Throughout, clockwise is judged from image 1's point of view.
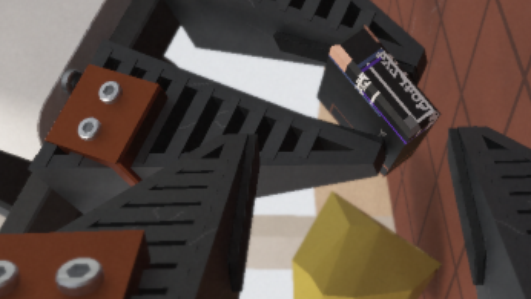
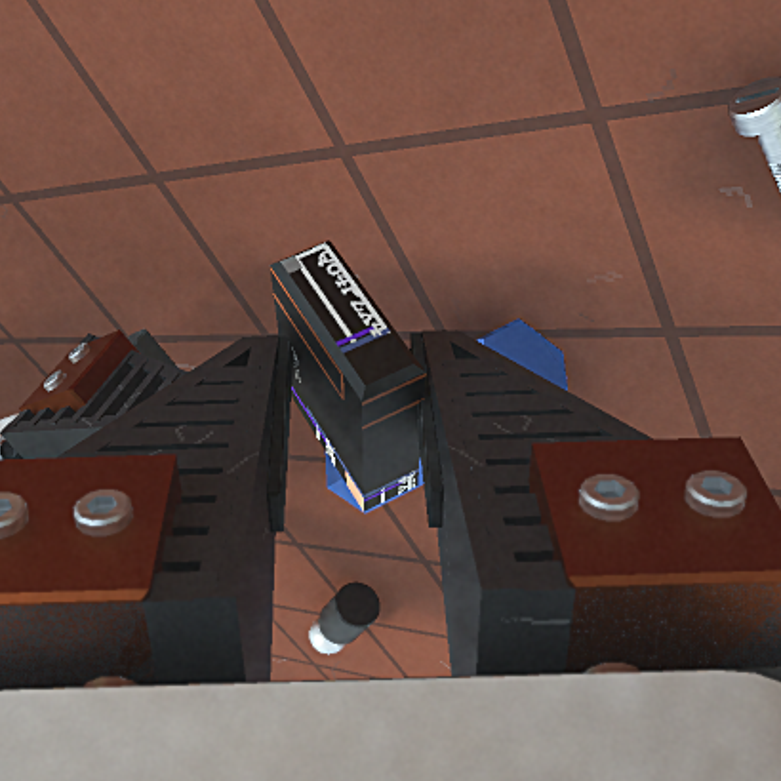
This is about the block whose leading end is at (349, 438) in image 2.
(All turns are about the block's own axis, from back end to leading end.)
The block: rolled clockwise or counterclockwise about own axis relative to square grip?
clockwise

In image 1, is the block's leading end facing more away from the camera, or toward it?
toward
